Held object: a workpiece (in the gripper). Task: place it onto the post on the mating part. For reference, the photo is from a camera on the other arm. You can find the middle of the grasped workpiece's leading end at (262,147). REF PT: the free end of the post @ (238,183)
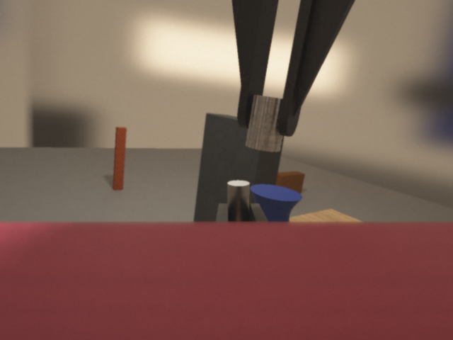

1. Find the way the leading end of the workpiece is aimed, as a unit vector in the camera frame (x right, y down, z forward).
[-0.14, 0.96, 0.24]

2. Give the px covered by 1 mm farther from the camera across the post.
0.6

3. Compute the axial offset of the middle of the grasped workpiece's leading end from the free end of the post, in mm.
13.9

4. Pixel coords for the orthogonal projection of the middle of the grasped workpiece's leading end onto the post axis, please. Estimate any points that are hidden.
(238,149)

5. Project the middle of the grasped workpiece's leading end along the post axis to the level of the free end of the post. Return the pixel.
(261,180)

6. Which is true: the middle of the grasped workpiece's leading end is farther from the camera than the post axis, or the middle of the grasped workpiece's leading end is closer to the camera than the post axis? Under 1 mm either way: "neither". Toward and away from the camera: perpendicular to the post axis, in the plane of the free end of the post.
farther

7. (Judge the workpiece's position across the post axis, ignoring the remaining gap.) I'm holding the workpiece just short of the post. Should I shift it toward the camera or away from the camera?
I should shift it toward the camera.

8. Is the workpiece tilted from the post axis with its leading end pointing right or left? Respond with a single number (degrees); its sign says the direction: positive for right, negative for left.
-8

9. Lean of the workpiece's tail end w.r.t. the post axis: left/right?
right
